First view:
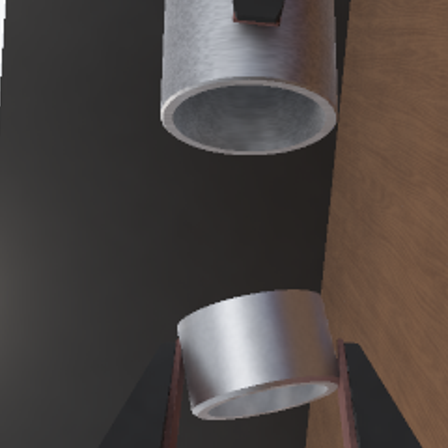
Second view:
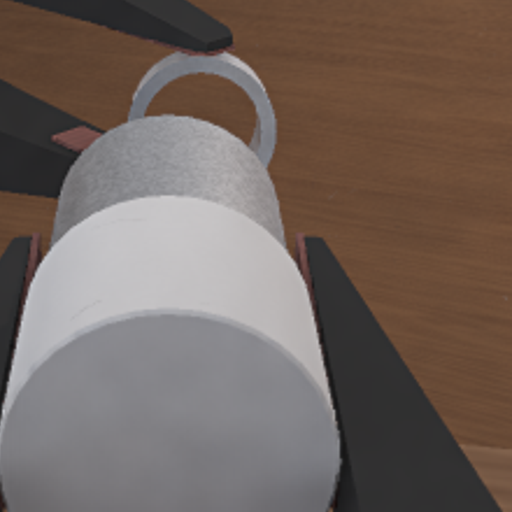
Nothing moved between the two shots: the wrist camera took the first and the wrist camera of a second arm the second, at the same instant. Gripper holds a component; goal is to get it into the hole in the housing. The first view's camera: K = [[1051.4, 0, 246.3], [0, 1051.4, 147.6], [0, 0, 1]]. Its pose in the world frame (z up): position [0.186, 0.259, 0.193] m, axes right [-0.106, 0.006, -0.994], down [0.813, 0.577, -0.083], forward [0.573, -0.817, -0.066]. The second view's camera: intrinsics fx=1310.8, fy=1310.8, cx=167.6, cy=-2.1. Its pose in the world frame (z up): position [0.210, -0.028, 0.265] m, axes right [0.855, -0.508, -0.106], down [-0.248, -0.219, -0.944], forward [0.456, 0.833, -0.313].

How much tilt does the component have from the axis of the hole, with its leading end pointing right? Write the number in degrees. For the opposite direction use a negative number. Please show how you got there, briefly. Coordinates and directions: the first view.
Leading end at (250, 314)
10 mm back along its center line: (262, 375)
If it were straight, that would be at (250, 376)
The difference has a component of 12.8 px right
At about 6.4 px/mm, that's 12.8 / 6.4 = 2.0 mm
Its tail end leans asin(2.0 / 10) = 12° that way, so its leading end points left
=> -12
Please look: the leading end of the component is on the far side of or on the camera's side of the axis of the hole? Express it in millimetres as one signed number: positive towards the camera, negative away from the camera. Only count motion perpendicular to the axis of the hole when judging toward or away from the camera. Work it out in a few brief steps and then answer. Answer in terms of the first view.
The first view: leading end at (250, 314), hole at (249, 120)
The second view: leading end at (201, 131), hole at (168, 218)
Let g be the gap along the axis, d the offset away from the first view's camera, and s the offset to the right in the first view
s ≈ 0.2 mm
In the first view it looks 31.0 mm out along the axis: 0.9 g + 0.43 d = 31.0
In the second view it looks 5.3 mm across the axis (right is positive): 1.0 d + 0.01 s = 5.3
Solving: g = 31.9 mm, d = 5.3 mm
=> -5.3
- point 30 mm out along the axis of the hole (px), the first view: (248, 293)
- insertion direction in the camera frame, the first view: [0.00, -0.91, 0.41]
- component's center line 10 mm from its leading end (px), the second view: (200, 121)
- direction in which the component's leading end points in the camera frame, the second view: [-0.01, 0.07, -1.00]
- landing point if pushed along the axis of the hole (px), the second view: (207, 219)
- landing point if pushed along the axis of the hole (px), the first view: (250, 133)
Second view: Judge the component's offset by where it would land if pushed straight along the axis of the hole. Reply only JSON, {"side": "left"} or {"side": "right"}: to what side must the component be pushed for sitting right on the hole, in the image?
{"side": "left"}
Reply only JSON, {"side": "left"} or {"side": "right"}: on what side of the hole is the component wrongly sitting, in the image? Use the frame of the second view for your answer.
{"side": "right"}
